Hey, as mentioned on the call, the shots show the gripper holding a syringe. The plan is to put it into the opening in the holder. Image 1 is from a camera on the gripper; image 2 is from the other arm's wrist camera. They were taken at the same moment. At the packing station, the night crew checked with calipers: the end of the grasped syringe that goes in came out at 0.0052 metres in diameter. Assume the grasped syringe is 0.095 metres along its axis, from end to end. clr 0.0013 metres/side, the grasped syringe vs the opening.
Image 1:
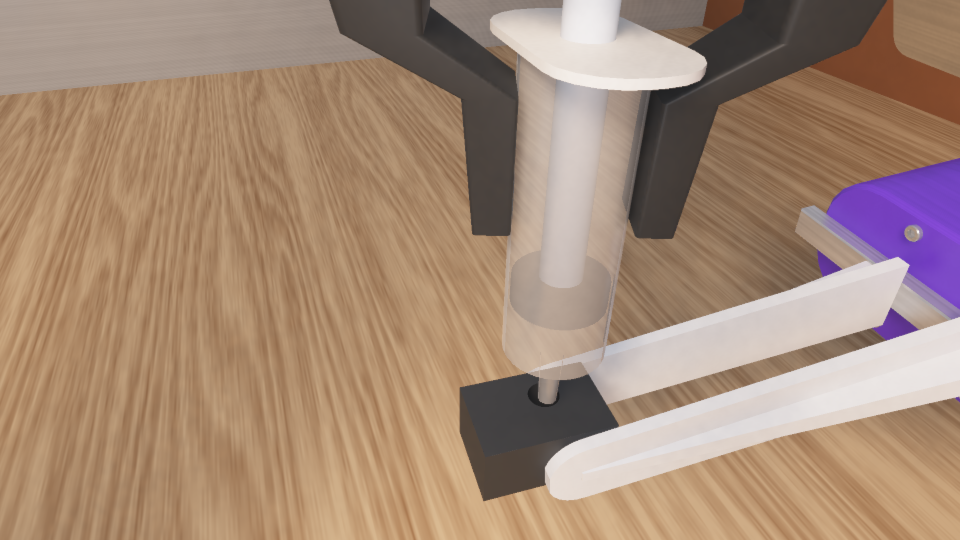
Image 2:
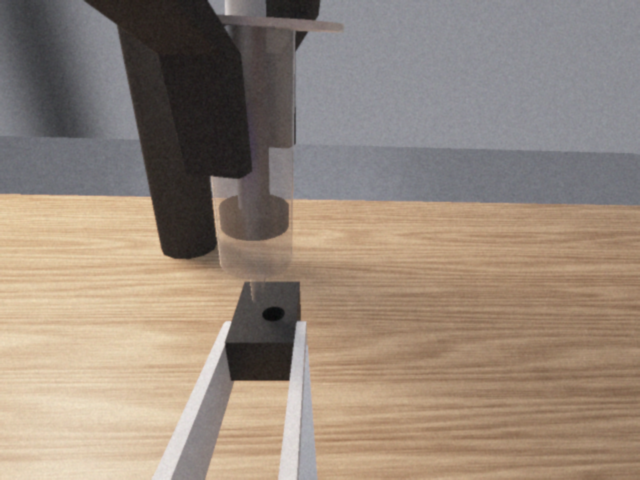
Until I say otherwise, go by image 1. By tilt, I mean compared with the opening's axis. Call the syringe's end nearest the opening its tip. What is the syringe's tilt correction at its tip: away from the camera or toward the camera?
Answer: The tip needs 3.1° away from the camera.
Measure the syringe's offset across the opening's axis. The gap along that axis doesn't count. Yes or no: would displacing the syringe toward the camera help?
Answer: No
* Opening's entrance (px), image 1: (543, 394)
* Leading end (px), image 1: (547, 397)
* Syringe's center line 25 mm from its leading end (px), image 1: (556, 311)
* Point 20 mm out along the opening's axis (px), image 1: (551, 333)
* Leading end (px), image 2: (258, 299)
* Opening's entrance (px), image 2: (273, 313)
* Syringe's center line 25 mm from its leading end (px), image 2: (255, 233)
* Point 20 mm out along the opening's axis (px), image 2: (269, 262)
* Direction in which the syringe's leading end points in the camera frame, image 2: [-0.05, 0.87, 0.49]
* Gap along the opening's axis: 5 mm
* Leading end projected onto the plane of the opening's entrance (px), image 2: (259, 310)
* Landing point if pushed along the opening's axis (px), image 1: (545, 411)
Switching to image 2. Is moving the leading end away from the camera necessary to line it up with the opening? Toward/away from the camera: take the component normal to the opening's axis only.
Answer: No
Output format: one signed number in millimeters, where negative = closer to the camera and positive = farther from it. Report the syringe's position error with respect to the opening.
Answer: 2
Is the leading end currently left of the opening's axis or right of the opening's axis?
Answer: Left
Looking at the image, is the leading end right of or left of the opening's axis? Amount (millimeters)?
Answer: 4 mm left
